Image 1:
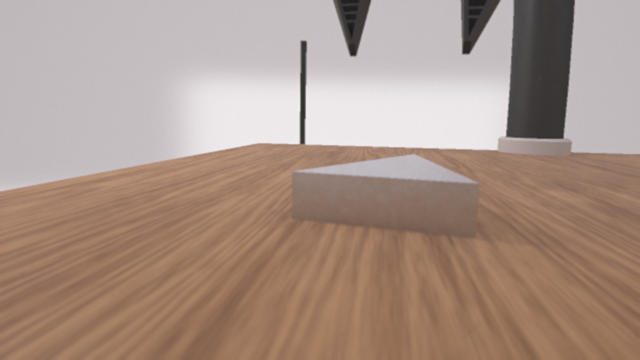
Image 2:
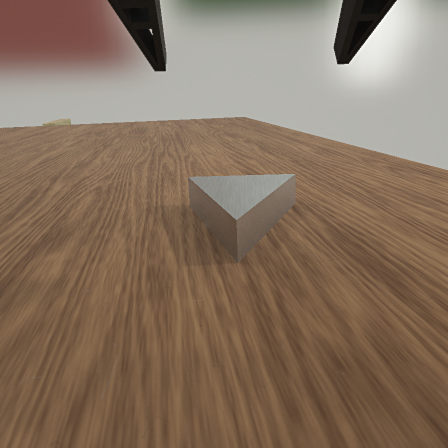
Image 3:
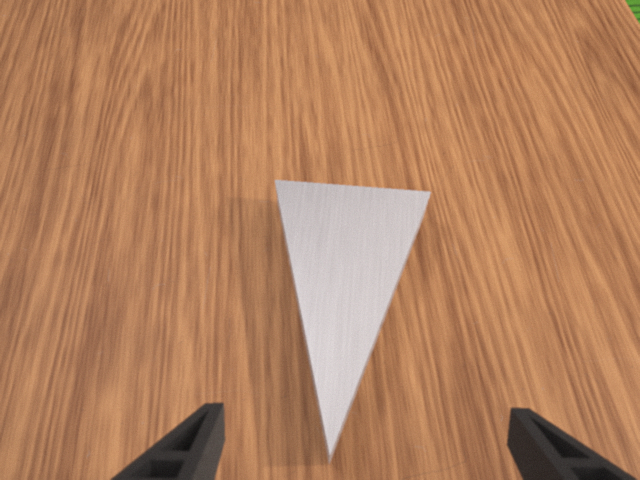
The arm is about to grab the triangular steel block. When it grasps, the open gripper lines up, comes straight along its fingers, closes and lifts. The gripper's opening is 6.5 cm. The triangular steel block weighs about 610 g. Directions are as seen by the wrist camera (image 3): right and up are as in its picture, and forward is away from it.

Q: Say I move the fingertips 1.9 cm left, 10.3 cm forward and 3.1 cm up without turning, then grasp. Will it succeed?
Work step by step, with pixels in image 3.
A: Open fingertips: (224, 265) and (377, 267)
Their height above the table: 1.2 cm
Way in: a finger hits the triangular steel block at (387, 290).
Answer: No
